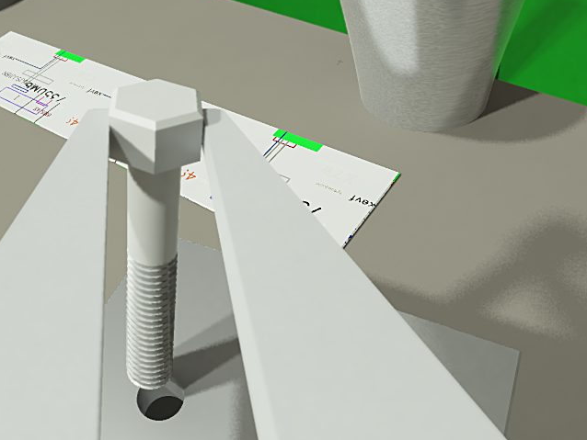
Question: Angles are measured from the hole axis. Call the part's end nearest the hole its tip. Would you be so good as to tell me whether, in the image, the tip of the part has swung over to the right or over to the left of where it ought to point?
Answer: It has swung 13° over to the left.
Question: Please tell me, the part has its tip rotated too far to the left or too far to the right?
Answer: Too far to the left.
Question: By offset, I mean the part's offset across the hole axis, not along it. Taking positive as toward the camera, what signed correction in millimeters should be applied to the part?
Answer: +3 mm
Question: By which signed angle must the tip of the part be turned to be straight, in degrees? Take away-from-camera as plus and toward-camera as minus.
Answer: +5°
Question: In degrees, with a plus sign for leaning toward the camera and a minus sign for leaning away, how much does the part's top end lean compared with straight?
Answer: -5°
